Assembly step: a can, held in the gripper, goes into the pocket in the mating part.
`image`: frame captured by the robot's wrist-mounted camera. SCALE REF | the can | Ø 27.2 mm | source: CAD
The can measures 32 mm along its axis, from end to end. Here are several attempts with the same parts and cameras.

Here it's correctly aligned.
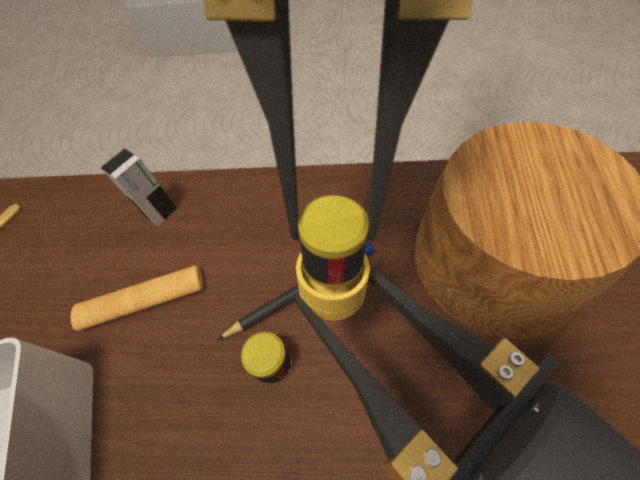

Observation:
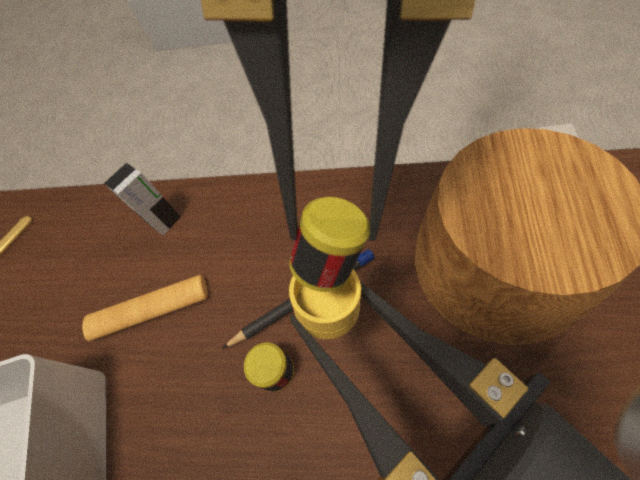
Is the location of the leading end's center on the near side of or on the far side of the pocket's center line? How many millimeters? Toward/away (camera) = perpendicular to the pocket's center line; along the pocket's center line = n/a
far side, 3.7 mm
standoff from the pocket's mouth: 12.6 mm

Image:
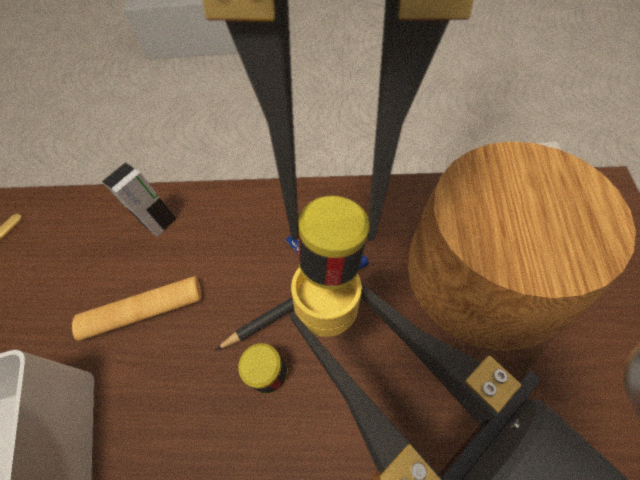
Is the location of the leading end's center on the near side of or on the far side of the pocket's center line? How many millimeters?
far side, 2.4 mm
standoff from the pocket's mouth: 15.1 mm

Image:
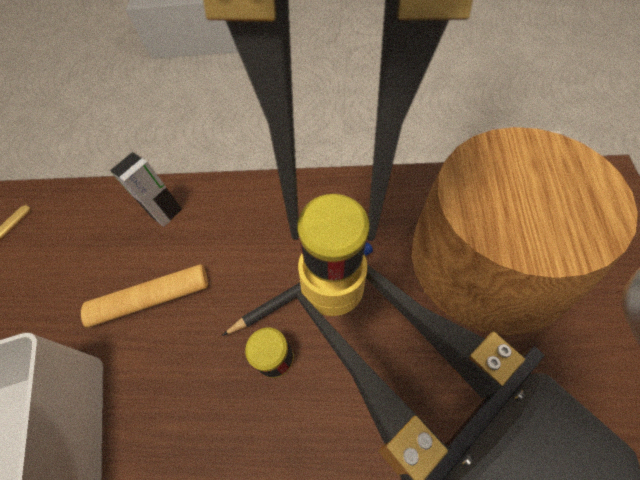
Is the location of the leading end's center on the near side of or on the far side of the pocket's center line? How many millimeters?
near side, 2.9 mm
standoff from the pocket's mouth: 12.9 mm

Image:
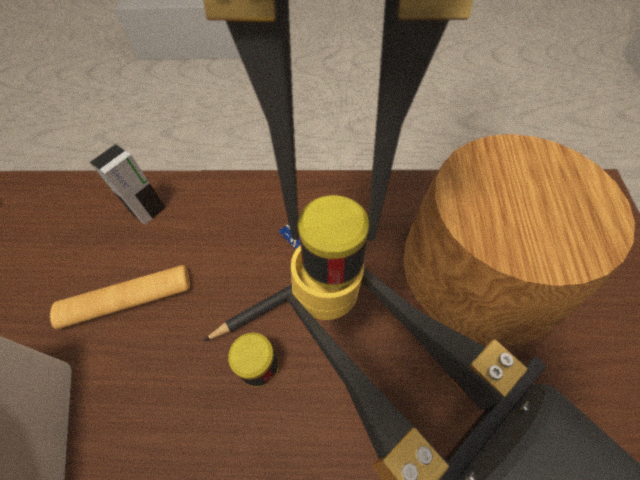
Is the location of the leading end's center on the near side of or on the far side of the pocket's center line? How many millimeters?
near side, 0.9 mm
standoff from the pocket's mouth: 3.3 mm
